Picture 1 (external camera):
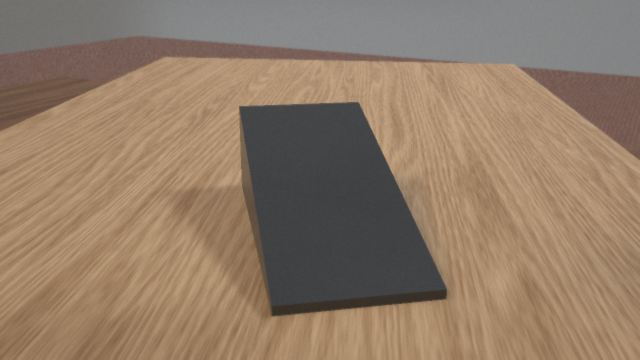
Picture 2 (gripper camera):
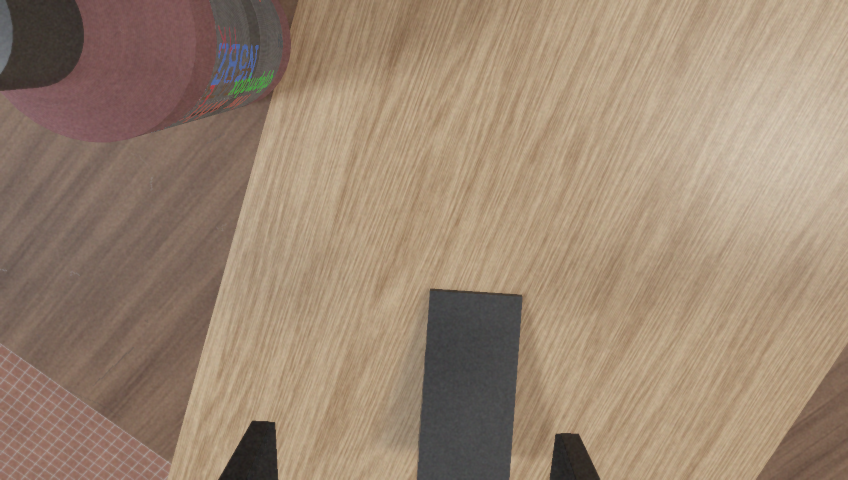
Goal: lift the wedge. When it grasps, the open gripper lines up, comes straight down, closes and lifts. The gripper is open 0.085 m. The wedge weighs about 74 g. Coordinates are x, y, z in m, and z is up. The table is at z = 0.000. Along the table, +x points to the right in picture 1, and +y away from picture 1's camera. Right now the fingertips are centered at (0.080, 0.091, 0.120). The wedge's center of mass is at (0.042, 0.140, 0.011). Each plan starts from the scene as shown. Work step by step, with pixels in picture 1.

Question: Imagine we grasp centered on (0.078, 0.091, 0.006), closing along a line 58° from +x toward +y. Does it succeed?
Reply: Open fingertips: (376, 343) and (493, 216)
Their height above the table: 0.006 m
Way in: clear.
The fingers overlap it by 0.004 m from their tips.
They meet a corner or a slope.
That's too steep for friction to hold.
Answer: No

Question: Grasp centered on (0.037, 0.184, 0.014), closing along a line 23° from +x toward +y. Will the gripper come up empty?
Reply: Open fingertips: (202, 155) and (395, 134)
Their height above the table: 0.014 m
Way in: clear.
The fingers overlap it by 0.019 m from their tips.
They meet a corner or a slope.
That's too steep for friction to hold.
Answer: Yes

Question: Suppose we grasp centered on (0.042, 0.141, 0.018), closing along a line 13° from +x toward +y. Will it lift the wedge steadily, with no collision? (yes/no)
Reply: Open fingertips: (188, 175) and (430, 160)
Their height above the table: 0.018 m
Way in: clear.
The fingers overlap it by 0.008 m from their tips.
Width at the pads: 0.046 m
Once gripped, the pads press on it head-on.
Weight: about 74 g
Center of mass: (316, 186), 0.001 m horizontally from the middle of where it's gripped
The pads can hold that.
Answer: yes

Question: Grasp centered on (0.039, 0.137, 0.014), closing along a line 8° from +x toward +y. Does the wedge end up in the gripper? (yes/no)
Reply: Open fingertips: (180, 186) and (428, 176)
Their height above the table: 0.014 m
Way in: clear.
The fingers overlap it by 0.011 m from their tips.
Width at the pads: 0.047 m
Once gripped, the pads press on it head-on.
Weight: about 74 g
Center of mass: (316, 186), 0.003 m horizontally from the middle of where it's gripped
The pads can hold that.
Answer: yes

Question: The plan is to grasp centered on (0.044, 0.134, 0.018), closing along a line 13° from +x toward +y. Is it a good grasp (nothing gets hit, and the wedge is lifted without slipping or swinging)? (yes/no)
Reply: Open fingertips: (192, 183) and (440, 166)
Their height above the table: 0.018 m
Way in: clear.
The fingers overlap it by 0.006 m from their tips.
Width at the pads: 0.046 m
Once gripped, the pads press on it head-on.
Weight: about 74 g
Center of mass: (316, 186), 0.005 m horizontally from the middle of where it's gripped
The pads can hold that.
Answer: yes

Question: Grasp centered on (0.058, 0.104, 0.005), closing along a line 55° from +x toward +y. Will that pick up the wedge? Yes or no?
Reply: Open fingertips: (276, 308) and (431, 204)
Their height above the table: 0.005 m
Way in: clear.
The fingers overlap it by 0.014 m from their tips.
They meet a corner or a slope.
That's too steep for friction to hold.
Answer: No

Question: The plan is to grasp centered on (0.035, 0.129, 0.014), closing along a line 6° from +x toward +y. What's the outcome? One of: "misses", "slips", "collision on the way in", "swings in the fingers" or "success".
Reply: Open fingertips: (160, 192) and (419, 184)
Their height above the table: 0.014 m
Way in: clear.
The fingers overlap it by 0.009 m from their tips.
Width at the pads: 0.047 m
Once gripped, the pads press on it head-on.
Weight: about 74 g
Center of mass: (316, 186), 0.010 m horizontally from the middle of where it's gripped
The pads can hold that.
Answer: success
